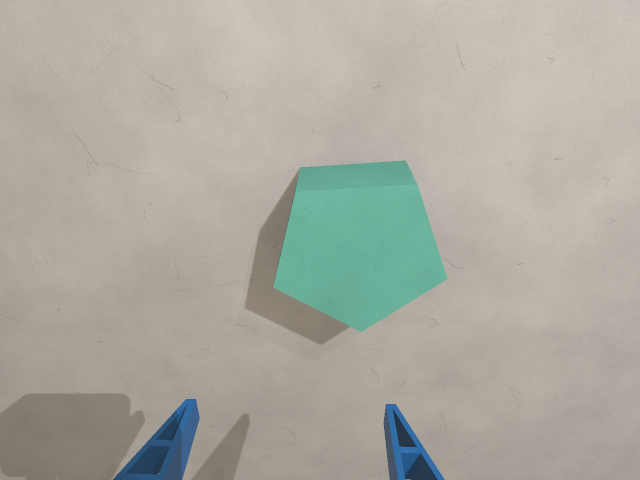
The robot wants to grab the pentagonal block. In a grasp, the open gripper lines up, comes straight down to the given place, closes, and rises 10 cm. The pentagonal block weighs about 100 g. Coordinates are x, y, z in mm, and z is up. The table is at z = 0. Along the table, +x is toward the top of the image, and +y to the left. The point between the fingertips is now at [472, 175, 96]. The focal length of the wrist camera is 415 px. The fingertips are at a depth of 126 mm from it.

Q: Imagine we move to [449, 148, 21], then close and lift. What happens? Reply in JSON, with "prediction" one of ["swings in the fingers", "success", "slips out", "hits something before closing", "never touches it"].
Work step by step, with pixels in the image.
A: Open fingertips: [301, 313] and [417, 316]
Their height above the table: 21 mm
Way in: clear.
The fingers overlap it by 9 mm from their tips.
They meet a corner or a slope.
That's too steep for friction to hold.
Answer: {"prediction": "slips out"}

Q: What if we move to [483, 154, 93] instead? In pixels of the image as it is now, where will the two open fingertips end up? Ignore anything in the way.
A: [265, 378] and [457, 383]

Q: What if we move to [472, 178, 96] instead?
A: [186, 408] and [372, 413]

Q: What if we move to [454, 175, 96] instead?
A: [205, 447] and [380, 452]
